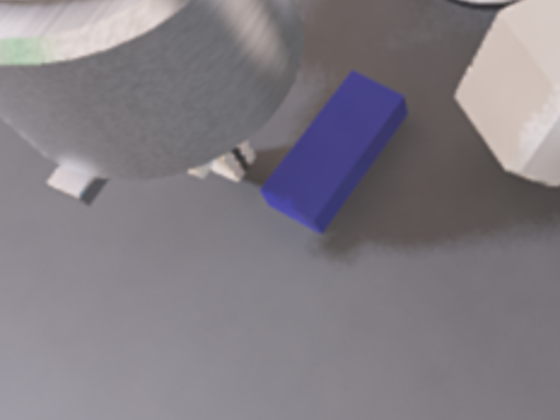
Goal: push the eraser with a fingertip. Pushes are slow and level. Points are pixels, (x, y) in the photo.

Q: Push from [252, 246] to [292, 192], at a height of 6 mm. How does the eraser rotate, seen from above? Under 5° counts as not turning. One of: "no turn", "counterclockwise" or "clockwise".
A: no turn
